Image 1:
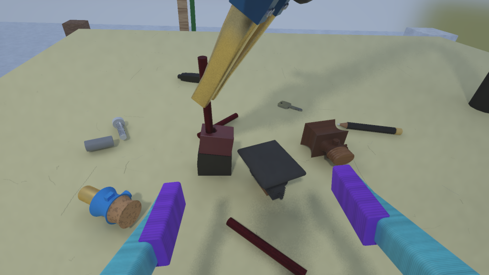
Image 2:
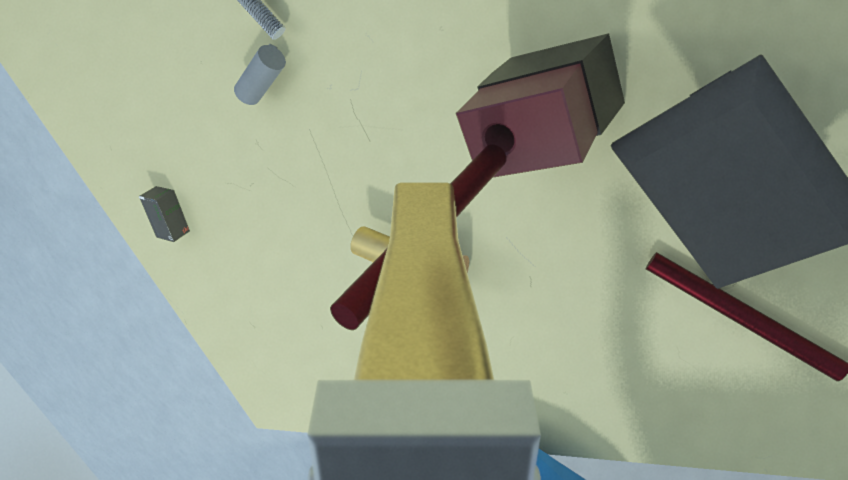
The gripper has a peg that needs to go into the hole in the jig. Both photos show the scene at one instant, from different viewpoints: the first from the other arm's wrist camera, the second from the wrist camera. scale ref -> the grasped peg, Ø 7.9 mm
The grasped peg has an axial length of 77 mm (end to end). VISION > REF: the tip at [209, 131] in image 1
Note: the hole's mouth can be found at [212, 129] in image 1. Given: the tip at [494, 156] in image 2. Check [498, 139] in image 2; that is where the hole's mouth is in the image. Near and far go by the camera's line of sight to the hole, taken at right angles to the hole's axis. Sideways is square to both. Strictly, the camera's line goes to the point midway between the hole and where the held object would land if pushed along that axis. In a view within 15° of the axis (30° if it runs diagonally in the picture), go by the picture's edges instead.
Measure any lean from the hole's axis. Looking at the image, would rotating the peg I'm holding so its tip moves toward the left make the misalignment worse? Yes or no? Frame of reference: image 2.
No
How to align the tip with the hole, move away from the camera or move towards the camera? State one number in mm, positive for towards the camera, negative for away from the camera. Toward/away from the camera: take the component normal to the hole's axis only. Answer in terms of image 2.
5
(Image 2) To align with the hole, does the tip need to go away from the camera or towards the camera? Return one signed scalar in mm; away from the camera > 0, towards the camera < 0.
-5
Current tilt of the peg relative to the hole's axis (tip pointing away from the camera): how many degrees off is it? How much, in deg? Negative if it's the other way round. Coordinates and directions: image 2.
-9
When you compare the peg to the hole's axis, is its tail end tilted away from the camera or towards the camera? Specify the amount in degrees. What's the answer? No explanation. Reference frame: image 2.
Away, 9°
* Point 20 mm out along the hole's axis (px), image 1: [214, 113]
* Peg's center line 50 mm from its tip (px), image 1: [205, 86]
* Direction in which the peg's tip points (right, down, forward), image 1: [-0.02, 0.79, 0.62]
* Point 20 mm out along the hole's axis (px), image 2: [476, 168]
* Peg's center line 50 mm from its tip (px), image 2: [407, 249]
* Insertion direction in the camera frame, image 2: [0.41, -0.51, 0.76]
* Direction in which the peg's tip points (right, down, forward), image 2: [0.52, -0.56, 0.65]
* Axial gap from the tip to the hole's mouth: 1 mm
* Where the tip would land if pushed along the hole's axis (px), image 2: [495, 154]
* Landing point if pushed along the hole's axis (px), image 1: [209, 132]
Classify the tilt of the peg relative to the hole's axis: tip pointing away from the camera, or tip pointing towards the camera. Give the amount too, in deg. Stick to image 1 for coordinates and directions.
Away, 3°
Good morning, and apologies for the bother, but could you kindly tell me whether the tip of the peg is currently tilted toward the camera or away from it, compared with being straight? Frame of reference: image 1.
Away
